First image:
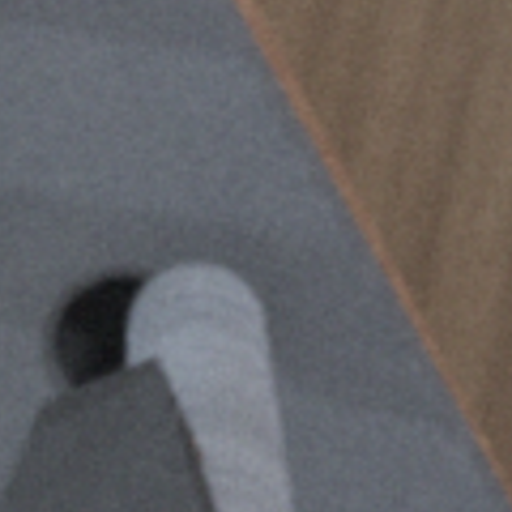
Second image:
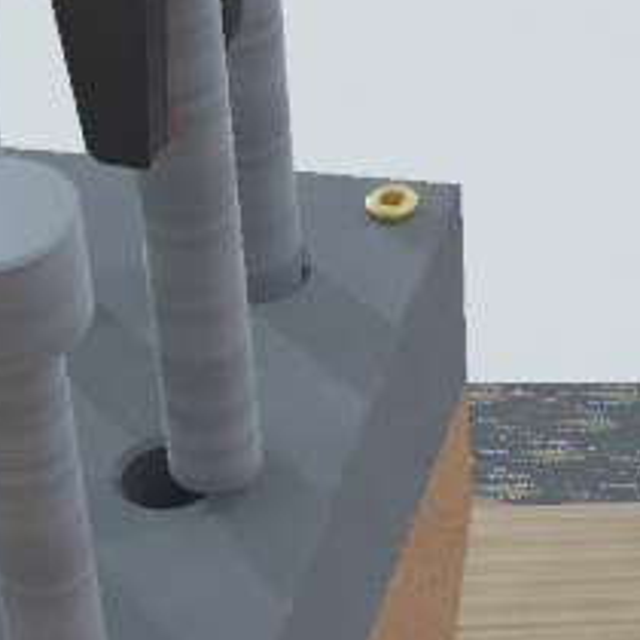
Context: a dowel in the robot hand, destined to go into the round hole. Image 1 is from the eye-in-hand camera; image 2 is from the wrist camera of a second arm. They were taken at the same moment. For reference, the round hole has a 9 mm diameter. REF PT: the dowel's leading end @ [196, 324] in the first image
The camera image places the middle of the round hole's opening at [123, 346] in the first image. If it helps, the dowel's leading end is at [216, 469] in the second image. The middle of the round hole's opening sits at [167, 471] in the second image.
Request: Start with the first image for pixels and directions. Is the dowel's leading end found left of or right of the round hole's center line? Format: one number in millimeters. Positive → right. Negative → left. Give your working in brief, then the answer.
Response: Leading end at [196, 324], round hole at [123, 346]
Gap along the axis ≈ 1.8 mm
Pushed straight in, it lands at [196, 317]
Its miss has a component of 73.3 px right
Scale that way ≈ 15.47 px/mm
Offset = 73.3 / 15.47 = 4.7 mm
So: 4.7
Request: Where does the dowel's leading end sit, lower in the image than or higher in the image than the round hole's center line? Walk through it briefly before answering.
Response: Leading end at [196, 324], round hole at [123, 346]
Gap along the axis ≈ 1.8 mm
Pushed straight in, it lands at [196, 317]
Its miss has a component of 29.2 px up in the image
Scale that way ≈ 14.98 px/mm
Offset = 29.2 / 14.98 = 1.9 mm
So: Higher
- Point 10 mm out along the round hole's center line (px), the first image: [119, 389]
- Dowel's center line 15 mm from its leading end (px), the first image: [199, 389]
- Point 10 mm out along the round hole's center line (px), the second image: [158, 392]
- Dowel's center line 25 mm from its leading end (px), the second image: [194, 261]
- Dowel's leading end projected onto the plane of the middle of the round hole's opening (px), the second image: [217, 482]
